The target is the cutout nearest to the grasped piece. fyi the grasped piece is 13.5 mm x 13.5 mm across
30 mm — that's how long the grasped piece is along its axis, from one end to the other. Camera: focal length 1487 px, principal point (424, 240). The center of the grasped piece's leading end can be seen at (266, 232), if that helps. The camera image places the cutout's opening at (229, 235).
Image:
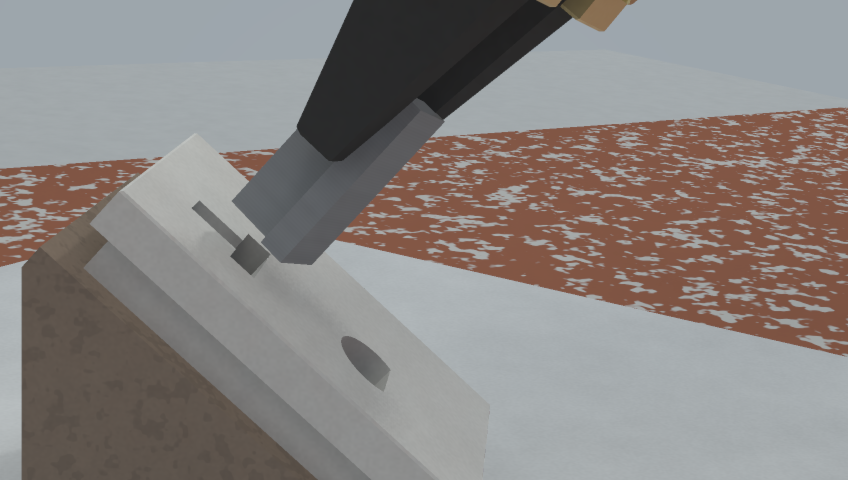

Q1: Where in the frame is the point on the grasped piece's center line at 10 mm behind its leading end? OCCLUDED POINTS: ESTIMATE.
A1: (310, 185)

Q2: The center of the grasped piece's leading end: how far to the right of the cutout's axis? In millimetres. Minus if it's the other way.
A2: +3.9

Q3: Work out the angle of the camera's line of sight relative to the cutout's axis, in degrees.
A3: 72

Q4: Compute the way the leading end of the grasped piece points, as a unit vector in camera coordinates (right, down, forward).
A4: [-0.68, 0.72, 0.16]

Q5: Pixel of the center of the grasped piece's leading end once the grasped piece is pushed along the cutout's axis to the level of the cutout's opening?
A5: (243, 257)

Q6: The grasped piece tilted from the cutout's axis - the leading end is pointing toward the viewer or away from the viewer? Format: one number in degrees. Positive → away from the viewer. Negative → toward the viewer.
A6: -4

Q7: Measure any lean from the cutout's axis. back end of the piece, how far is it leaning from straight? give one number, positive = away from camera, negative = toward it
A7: +4°

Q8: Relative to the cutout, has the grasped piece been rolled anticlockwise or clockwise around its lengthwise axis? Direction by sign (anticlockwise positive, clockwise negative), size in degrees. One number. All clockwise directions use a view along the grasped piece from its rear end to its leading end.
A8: -19

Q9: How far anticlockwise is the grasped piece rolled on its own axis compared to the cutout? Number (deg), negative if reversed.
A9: -19

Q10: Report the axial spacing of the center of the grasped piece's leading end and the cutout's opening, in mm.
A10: 5.4

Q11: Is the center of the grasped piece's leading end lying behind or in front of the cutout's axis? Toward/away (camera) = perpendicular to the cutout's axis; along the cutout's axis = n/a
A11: In front

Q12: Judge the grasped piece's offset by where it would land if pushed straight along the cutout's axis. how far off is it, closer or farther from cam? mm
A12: closer, 3.2 mm
